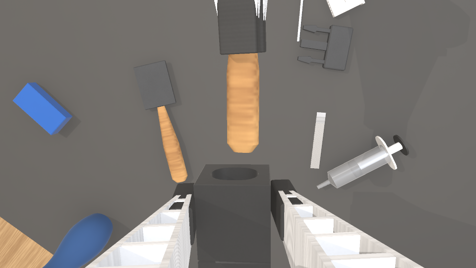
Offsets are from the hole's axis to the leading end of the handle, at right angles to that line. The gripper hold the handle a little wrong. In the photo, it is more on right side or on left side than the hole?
Right side
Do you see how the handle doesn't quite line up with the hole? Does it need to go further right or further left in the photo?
It needs to go further left.
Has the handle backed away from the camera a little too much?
Yes
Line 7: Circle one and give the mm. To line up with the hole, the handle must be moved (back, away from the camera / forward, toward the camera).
Forward, toward the camera, 10 mm
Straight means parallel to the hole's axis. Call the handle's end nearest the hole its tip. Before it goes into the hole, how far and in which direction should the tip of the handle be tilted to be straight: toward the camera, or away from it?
4° away from the camera
